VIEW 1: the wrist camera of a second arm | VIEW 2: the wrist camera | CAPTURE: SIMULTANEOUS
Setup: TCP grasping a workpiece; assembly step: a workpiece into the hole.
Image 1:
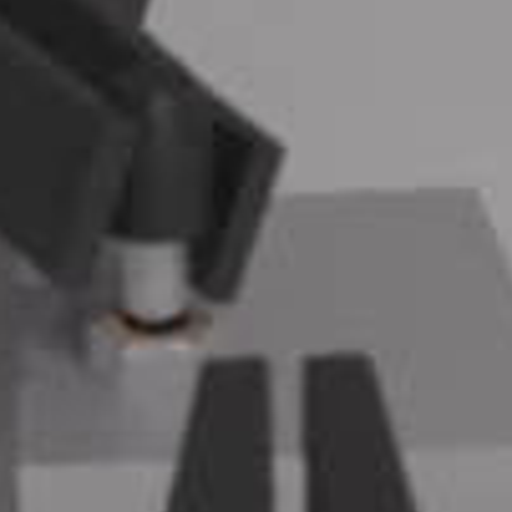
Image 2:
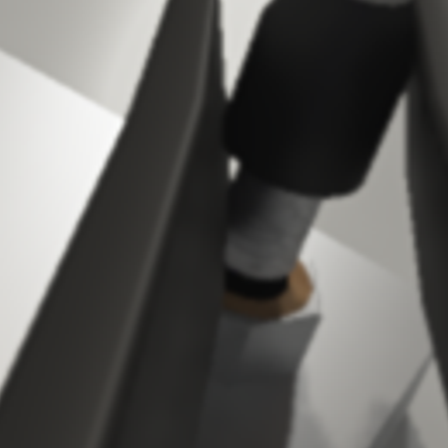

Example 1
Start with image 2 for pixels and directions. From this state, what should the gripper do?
It's lined up and straight, so slide it straight in.
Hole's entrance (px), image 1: [155, 319]
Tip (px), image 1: [154, 310]
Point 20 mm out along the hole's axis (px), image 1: [153, 188]
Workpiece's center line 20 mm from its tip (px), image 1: [153, 179]
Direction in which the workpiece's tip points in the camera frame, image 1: [0.02, 0.85, 0.53]
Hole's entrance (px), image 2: [245, 269]
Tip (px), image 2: [249, 258]
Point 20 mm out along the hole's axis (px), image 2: [307, 114]
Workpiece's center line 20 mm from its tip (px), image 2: [312, 100]
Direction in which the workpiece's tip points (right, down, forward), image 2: [-0.28, 0.84, 0.47]
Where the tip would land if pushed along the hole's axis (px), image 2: [245, 269]
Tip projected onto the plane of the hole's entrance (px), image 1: [155, 319]

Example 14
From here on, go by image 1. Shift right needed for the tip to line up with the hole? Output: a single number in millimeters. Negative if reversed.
0.0
